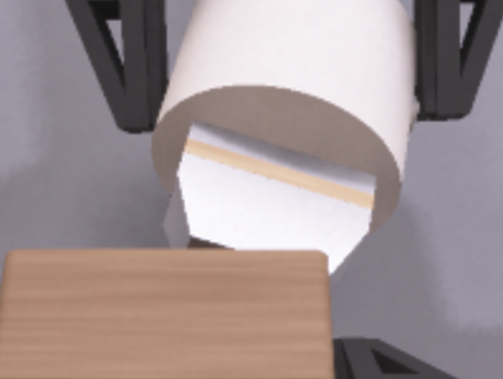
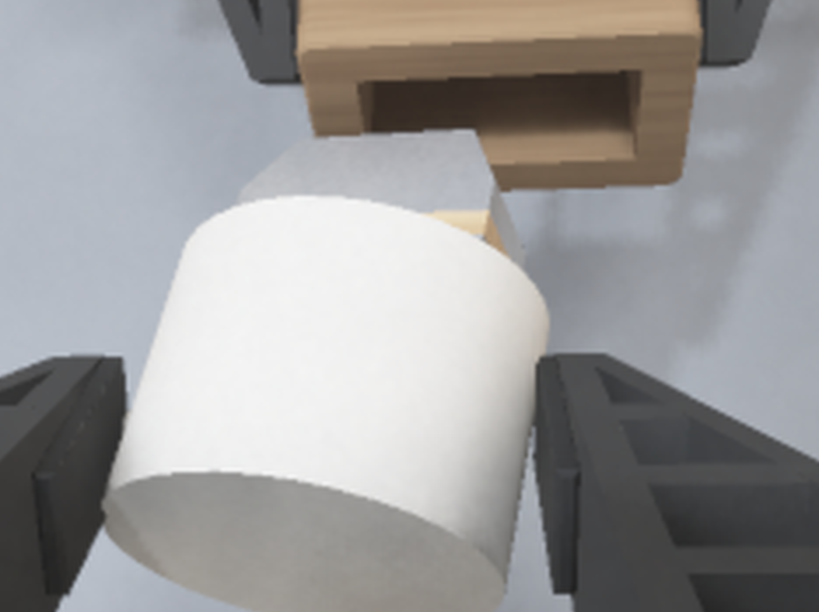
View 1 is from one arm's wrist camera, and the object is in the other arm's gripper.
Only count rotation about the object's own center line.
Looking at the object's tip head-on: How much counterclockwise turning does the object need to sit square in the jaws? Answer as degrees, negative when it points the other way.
+17
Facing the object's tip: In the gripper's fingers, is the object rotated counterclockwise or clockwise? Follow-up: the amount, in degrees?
clockwise, 17°
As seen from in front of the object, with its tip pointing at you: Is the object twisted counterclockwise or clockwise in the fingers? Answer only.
clockwise
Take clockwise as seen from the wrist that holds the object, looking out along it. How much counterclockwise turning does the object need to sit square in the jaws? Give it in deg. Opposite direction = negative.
-17
